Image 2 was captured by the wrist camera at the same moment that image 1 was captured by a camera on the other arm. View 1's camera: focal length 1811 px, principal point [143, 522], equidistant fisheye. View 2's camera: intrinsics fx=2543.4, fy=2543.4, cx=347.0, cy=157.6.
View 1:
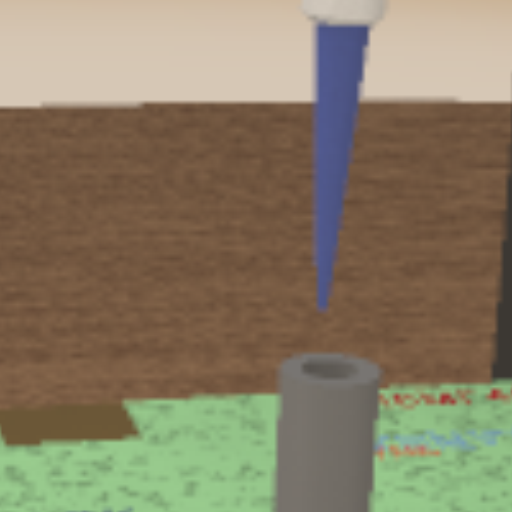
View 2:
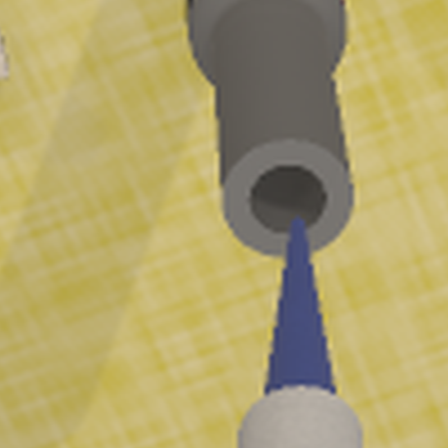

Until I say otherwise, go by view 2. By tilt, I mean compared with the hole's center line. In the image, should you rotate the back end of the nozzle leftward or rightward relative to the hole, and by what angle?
Rightward, 3°
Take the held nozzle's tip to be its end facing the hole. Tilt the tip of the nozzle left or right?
Left
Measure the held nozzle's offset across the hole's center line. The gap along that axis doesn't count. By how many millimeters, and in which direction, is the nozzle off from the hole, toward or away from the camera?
1.6 mm toward the camera
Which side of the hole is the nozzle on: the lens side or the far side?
the lens side
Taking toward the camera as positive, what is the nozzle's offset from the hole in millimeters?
1.6 mm
